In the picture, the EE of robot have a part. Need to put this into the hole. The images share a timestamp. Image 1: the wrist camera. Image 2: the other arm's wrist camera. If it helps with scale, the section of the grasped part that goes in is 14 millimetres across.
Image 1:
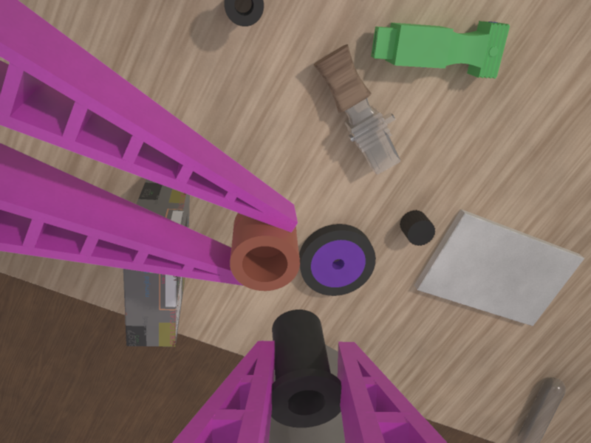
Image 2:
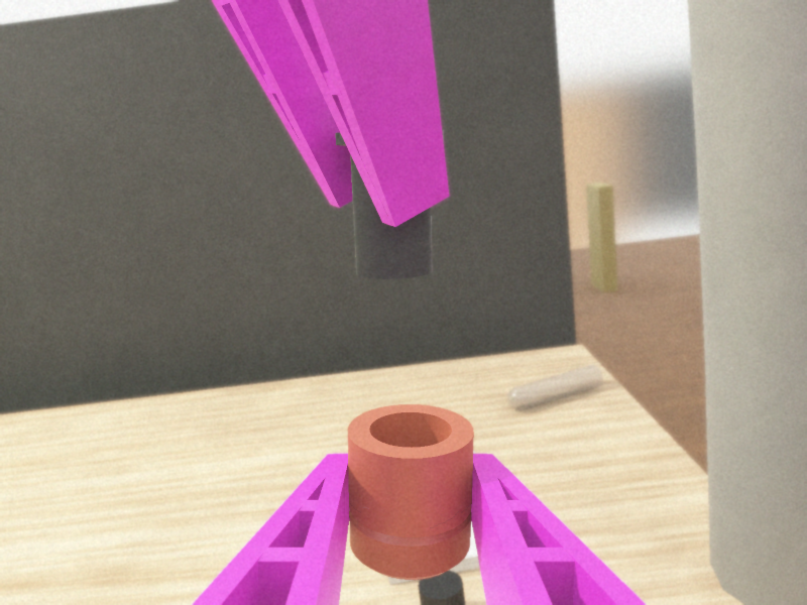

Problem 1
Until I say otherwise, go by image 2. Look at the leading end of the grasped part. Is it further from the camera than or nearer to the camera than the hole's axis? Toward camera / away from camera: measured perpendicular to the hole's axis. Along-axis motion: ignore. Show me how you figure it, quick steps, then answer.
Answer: Image 2: leading end at (394, 271), hole at (410, 428)
Image 1: leading end at (296, 328), hole at (265, 264)
Let g be the gap along the axis, d the offset away from image 2's camera, and s the offset to the right in image 2
s ≈ -3.0 mm
In image 2 it looks 28.0 mm out along the axis: 0.91 g + 0.42 d + 0.01 s = 28.0
In image 1 it looks 8.8 mm across the axis (right is positive): 0.87 d - 0.5 s = 8.8
Solving: g = 26.9 mm, d = 8.4 mm
Answer: Further
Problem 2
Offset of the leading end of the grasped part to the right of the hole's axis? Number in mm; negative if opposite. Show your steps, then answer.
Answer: Leading end at (394, 271), hole at (410, 428)
Gap along the axis ≈ 27.0 mm
Pushed straight in, it lands at (394, 409)
Its miss has a component of 16.1 px to the left
Scale that way ≈ 5.38 px/mm
Offset = 16.1 / 5.38 = 3.0 mm
Answer: -3.0
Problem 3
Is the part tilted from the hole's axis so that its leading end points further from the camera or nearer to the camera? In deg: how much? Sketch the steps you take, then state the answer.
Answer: If it were straight, the part would be seen about 79° from end-on
It's seen about 80° from end-on
Its tail end leans 80 - 79 = 1° further from the camera, so its leading end points nearer to the camera
Answer: Nearer, 1 degree
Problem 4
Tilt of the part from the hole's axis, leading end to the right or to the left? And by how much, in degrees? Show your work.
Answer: Leading end at (394, 271)
10 mm back along its center line: (392, 216)
If it were straight, that would be at (394, 217)
The difference has a component of 1.8 px to the left
At about 5.59 px/mm, that's 1.8 / 5.59 = 0.3 mm
Its tail end leans asin(0.3 / 10) = 2° that way, so its leading end points to the right
Answer: Right, 2 degrees
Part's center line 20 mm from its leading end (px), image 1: (304, 386)
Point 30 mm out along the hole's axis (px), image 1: (265, 332)
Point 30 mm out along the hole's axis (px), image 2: (411, 264)
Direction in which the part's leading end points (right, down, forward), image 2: [0.03, 0.98, 0.22]
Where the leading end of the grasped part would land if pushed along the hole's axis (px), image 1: (291, 268)
